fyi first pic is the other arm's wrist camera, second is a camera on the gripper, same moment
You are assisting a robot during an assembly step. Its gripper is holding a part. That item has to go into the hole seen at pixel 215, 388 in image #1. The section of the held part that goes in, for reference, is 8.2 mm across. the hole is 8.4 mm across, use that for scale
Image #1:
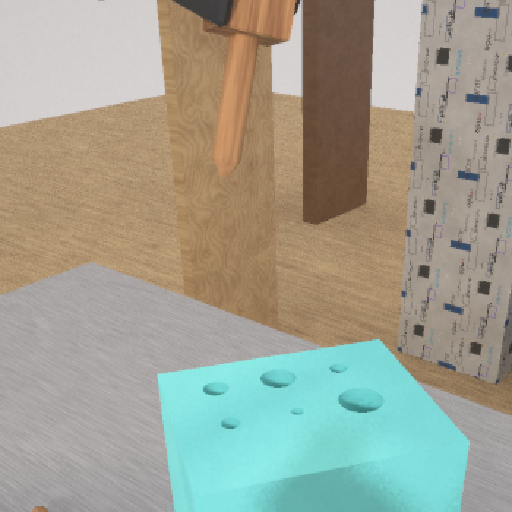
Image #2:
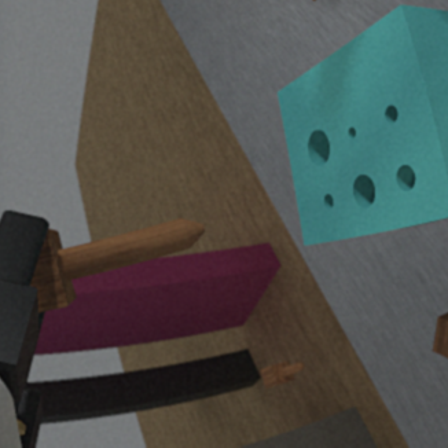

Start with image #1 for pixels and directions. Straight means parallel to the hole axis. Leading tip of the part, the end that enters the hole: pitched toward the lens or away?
Toward the lens

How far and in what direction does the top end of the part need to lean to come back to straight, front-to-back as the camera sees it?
12° toward the camera

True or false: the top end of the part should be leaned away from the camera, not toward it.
False

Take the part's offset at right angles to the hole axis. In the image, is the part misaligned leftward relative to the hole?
No

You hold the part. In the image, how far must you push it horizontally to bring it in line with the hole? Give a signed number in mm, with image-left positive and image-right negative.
+6.8 mm

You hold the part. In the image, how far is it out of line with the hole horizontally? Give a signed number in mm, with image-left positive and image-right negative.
-6.8 mm

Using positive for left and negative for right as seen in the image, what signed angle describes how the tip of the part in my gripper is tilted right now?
13°

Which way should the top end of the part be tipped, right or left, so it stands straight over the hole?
It should be tipped left.

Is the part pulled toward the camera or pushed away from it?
pushed
